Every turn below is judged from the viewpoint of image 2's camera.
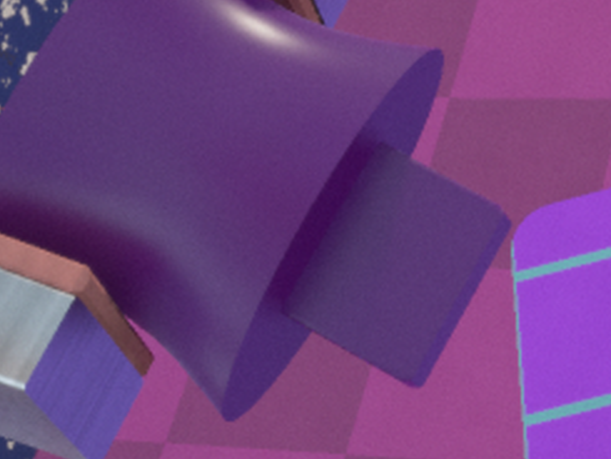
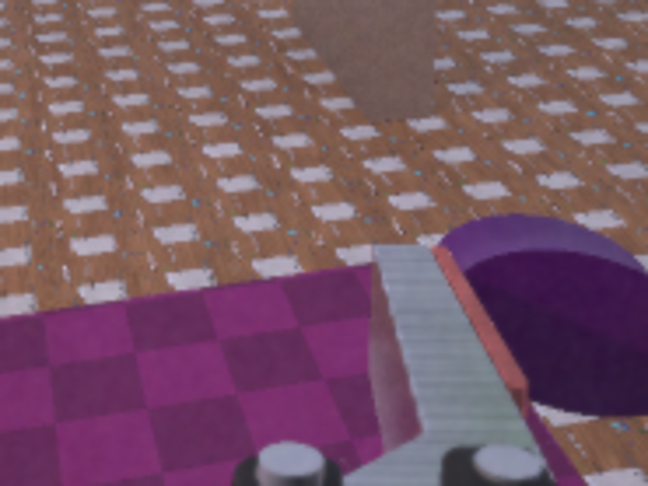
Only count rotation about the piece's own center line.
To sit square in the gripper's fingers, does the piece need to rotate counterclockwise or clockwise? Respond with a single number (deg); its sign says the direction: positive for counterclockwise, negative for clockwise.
+12
